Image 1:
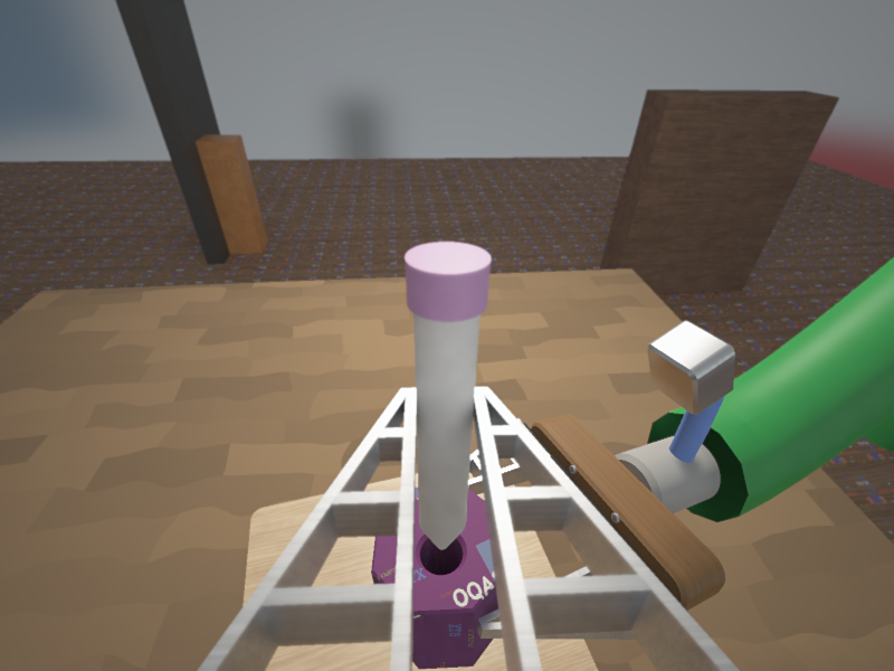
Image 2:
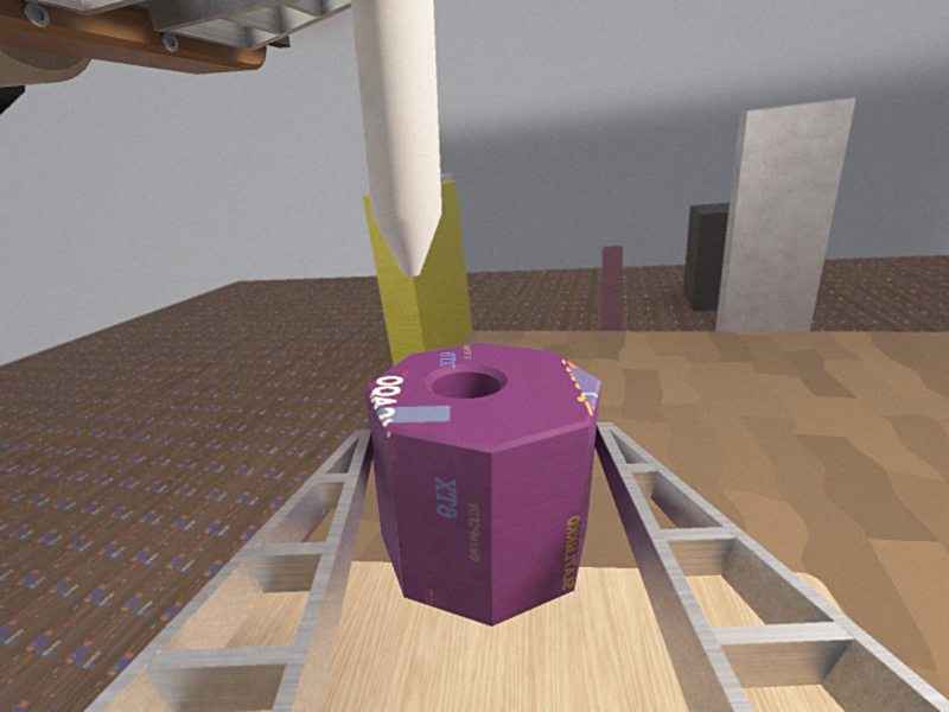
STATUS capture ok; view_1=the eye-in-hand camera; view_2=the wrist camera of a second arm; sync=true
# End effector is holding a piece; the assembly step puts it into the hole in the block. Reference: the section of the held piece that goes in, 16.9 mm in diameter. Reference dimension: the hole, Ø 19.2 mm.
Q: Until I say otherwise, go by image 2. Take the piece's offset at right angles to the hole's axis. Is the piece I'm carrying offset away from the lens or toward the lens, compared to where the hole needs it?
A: It's offset away from the lens.

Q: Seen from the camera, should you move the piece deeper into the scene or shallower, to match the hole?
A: Shallower

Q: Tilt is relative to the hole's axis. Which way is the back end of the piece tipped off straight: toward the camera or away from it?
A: The back end is tipped toward the camera.

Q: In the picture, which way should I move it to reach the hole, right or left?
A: right

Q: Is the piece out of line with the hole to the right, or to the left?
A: left

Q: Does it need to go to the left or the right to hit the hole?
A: right
